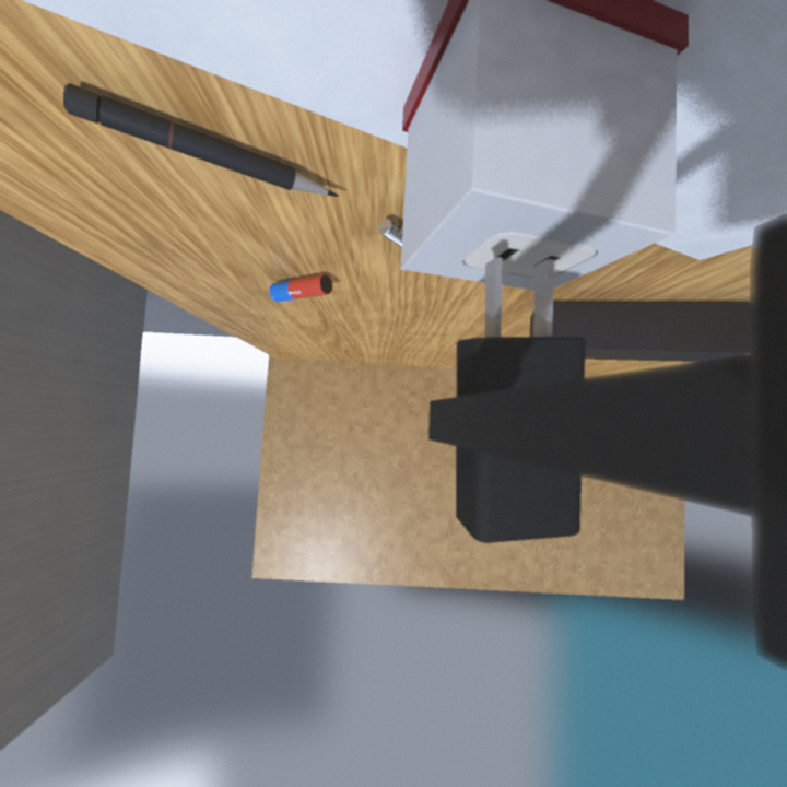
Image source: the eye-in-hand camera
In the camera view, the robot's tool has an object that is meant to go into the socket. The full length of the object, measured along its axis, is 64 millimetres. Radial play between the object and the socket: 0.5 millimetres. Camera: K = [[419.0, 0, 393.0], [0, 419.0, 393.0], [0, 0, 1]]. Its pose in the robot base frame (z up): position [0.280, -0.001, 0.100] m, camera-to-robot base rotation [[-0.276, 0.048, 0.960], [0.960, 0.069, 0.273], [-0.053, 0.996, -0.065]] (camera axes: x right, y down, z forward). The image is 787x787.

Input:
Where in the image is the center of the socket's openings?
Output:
(527, 258)
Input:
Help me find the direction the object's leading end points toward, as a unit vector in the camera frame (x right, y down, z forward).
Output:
[-0.01, -1.00, -0.08]
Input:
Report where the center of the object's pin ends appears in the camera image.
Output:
(519, 260)
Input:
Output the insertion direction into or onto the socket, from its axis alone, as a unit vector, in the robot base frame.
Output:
[0.00, 0.00, -1.00]
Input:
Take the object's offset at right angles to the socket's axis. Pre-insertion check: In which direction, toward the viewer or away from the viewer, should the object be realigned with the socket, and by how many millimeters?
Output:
Away from the viewer, 17.2 mm
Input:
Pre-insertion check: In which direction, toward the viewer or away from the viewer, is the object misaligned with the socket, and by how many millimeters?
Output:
Toward the viewer, 17.2 mm
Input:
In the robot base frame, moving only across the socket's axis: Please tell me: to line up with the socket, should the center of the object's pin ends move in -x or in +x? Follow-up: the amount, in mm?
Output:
+x, 13.5 mm
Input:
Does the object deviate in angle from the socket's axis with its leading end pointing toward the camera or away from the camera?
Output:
toward
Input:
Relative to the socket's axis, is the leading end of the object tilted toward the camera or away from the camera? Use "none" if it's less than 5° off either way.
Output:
toward
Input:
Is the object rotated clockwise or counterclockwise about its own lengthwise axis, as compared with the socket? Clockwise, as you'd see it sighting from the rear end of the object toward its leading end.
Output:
counterclockwise
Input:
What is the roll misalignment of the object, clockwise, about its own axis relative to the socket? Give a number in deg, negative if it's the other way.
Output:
-7
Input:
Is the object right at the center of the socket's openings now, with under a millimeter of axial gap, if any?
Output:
no
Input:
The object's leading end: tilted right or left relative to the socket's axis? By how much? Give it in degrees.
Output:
left, 1°
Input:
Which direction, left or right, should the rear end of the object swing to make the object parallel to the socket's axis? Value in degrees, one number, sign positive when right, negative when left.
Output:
-1
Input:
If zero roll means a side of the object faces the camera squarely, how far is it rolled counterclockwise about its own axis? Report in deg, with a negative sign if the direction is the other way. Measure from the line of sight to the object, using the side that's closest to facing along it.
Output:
-25
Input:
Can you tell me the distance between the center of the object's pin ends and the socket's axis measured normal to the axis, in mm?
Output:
17.4 mm
